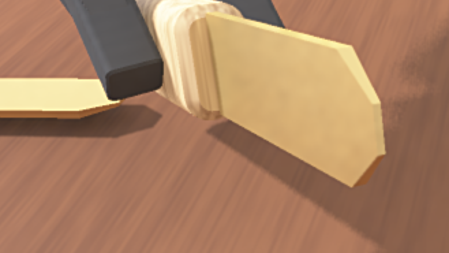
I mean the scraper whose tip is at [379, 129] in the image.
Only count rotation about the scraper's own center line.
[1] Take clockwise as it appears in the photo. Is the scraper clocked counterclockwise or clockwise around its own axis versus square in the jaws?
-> Clockwise
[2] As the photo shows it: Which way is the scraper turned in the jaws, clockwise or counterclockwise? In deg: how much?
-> 6.6° clockwise
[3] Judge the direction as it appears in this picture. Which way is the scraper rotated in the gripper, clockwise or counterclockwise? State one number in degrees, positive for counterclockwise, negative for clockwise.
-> -6.6
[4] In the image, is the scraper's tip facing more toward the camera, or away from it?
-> Toward
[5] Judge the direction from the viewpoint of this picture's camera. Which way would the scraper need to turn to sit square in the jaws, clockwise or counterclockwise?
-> Counterclockwise
